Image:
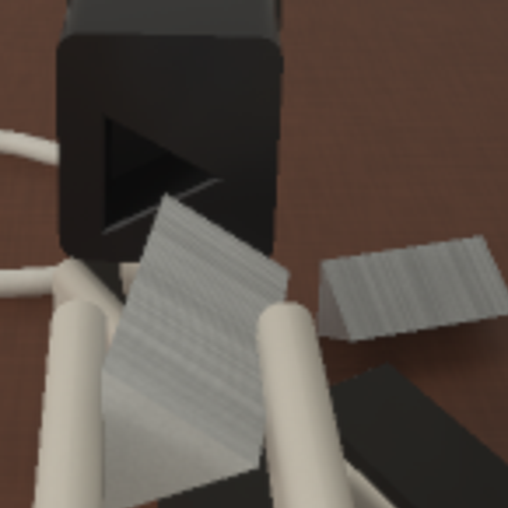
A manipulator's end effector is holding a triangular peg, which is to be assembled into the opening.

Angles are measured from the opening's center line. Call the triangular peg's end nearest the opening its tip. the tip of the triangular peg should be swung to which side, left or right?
left

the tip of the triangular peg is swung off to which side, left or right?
right

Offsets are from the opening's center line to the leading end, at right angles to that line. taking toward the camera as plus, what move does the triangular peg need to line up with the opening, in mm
-6.5 mm

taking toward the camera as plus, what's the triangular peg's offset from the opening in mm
+6.5 mm

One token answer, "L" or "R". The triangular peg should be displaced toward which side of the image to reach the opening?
L

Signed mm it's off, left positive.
-10.3 mm

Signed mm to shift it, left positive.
10.3 mm
